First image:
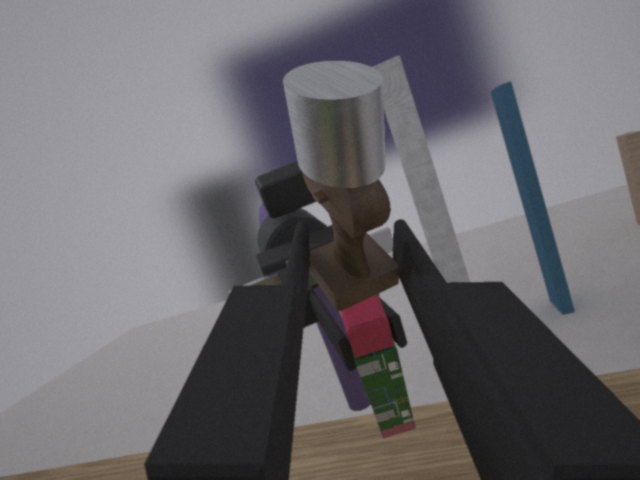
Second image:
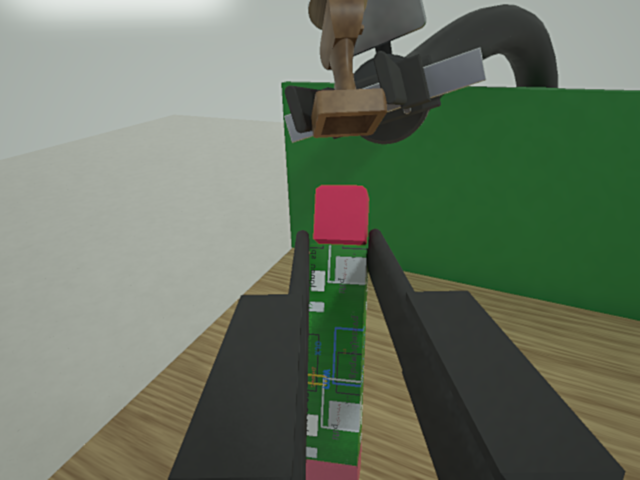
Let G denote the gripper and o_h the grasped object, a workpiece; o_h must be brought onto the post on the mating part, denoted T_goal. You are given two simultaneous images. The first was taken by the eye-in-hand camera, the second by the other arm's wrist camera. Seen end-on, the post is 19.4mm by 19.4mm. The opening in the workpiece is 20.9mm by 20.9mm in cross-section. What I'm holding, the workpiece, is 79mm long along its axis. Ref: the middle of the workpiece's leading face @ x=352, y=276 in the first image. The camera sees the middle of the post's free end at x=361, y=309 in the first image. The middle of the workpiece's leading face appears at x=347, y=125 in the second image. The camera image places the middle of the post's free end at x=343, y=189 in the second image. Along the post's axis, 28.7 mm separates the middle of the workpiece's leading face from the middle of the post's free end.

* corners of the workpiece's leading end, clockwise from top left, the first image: x=307, y=269, x=364, y=245, x=401, y=283, x=338, y=313
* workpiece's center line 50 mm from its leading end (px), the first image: x=340, y=168
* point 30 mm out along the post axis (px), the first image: x=347, y=265
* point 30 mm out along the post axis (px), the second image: x=347, y=117
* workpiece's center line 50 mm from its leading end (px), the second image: x=337, y=13
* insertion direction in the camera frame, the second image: [-0.05, 1.00, -0.06]
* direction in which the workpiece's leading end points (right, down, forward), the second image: [0.08, 0.99, -0.08]
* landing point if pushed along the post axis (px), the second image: x=344, y=192
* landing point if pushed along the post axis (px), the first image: x=365, y=318
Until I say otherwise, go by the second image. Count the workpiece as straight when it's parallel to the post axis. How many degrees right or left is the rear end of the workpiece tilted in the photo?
7° left.
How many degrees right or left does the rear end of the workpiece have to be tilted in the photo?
7° right.
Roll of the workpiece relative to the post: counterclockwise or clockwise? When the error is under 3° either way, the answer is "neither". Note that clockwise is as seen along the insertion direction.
counterclockwise
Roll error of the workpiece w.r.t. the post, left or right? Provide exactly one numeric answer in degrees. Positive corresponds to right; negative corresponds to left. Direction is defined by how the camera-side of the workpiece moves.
15
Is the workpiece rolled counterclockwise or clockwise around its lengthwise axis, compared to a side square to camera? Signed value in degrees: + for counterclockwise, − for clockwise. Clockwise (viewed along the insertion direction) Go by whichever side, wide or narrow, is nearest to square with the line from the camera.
11
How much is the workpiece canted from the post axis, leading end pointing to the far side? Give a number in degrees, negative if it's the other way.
0
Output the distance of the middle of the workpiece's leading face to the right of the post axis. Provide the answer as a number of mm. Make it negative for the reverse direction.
0.4
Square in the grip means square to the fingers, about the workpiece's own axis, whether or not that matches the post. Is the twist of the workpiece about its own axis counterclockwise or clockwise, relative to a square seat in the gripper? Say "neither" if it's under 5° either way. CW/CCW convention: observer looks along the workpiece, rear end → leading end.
counterclockwise
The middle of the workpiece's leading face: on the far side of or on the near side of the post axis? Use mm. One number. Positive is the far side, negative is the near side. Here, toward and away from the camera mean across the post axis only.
5.8
